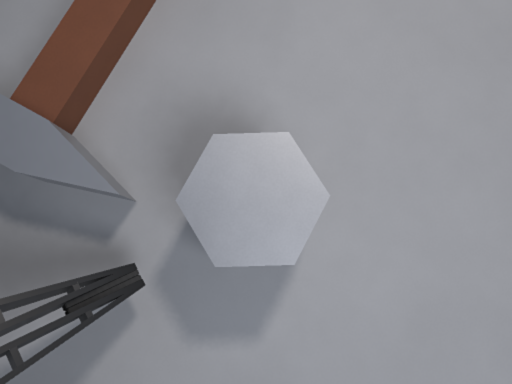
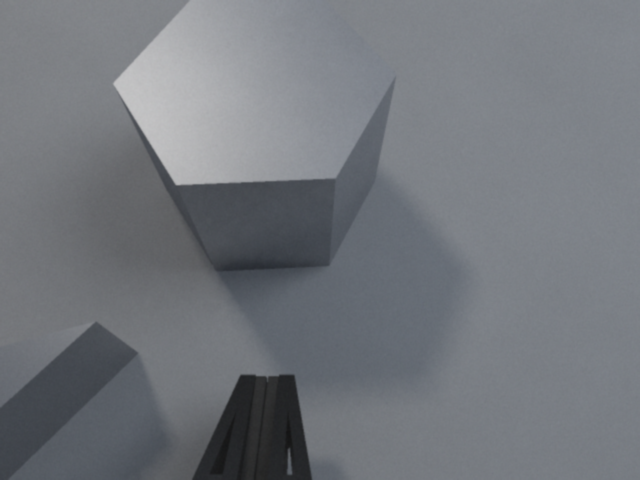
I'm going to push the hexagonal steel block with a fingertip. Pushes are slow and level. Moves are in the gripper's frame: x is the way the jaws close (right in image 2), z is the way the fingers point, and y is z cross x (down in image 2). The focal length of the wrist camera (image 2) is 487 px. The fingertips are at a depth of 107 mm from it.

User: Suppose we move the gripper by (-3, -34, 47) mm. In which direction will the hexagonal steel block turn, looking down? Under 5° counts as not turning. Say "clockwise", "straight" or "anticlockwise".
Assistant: straight
